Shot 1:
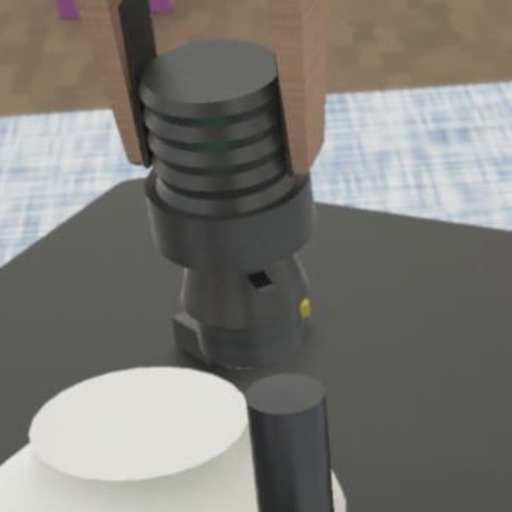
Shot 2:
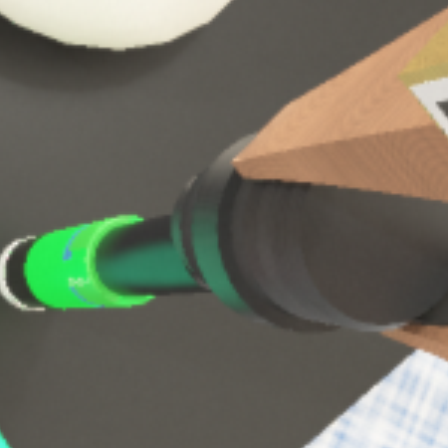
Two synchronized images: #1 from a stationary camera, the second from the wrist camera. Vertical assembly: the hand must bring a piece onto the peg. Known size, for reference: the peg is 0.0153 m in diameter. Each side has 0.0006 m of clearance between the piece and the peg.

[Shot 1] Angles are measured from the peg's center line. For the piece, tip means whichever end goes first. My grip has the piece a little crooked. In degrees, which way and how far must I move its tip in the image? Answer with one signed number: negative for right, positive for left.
2°

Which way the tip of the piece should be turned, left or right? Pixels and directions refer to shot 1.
It should be turned to the left.

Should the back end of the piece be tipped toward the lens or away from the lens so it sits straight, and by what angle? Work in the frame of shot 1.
Away from the lens, 7°

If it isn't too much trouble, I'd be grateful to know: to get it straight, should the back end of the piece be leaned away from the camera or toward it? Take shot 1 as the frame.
Away

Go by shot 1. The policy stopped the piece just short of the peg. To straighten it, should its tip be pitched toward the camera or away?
Its tip should be pitched toward the camera.

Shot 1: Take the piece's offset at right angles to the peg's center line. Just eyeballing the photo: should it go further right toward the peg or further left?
It should go further right.

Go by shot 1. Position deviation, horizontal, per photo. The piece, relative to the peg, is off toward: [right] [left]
Left

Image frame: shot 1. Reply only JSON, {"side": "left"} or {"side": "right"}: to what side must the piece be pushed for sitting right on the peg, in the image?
{"side": "right"}
